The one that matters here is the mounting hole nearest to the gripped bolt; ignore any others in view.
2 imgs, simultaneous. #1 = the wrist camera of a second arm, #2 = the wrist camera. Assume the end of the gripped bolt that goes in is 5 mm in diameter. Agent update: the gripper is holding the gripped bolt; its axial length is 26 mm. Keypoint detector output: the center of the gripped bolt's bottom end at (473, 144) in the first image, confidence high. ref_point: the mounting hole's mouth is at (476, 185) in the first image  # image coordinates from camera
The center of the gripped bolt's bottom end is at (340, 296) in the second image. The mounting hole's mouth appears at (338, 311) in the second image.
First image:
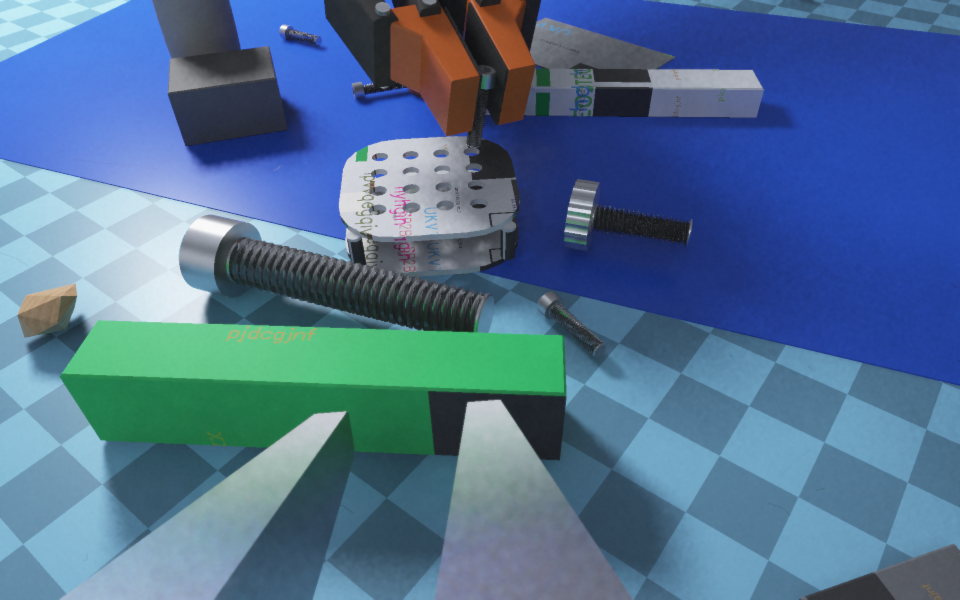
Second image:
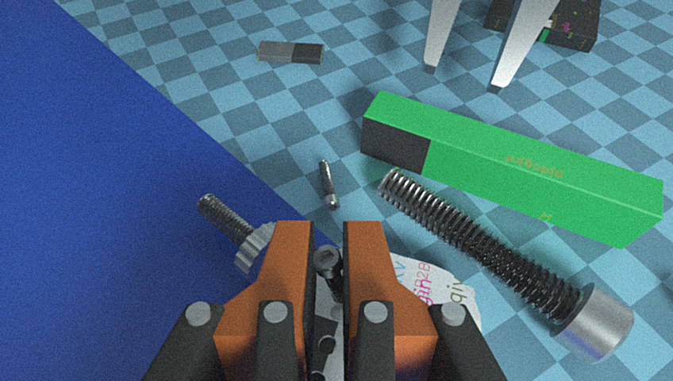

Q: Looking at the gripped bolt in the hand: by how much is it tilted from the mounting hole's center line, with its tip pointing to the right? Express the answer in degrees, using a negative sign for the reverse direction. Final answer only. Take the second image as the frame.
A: 9

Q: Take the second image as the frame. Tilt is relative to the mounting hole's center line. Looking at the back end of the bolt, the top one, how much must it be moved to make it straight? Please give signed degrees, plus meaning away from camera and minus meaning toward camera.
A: -3°

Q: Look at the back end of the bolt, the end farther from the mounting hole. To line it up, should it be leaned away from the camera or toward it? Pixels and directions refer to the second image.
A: Toward it

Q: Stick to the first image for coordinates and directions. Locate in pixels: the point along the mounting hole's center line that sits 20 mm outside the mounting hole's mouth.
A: (475, 133)

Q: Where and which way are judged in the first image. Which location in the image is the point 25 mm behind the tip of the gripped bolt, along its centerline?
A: (484, 73)

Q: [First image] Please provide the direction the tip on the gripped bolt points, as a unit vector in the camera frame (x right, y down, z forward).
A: [-0.14, 0.74, 0.66]

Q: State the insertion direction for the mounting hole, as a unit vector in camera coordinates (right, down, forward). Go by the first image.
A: [0.02, 0.74, 0.67]

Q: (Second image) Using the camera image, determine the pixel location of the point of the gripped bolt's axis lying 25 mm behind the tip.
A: (326, 258)

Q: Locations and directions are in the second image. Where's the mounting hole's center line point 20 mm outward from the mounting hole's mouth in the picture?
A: (338, 290)

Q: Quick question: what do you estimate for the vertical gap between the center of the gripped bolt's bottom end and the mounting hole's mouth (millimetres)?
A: 16 mm

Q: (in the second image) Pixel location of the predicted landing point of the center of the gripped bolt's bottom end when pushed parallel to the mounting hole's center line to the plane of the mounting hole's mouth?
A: (340, 312)

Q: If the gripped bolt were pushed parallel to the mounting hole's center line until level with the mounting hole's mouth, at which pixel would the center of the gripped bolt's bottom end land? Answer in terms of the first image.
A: (474, 184)

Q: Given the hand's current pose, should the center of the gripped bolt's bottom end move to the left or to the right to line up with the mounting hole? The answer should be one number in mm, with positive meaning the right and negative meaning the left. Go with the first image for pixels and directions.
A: 1

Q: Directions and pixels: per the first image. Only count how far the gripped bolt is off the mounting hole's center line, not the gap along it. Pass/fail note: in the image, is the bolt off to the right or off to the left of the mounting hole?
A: Off to the left
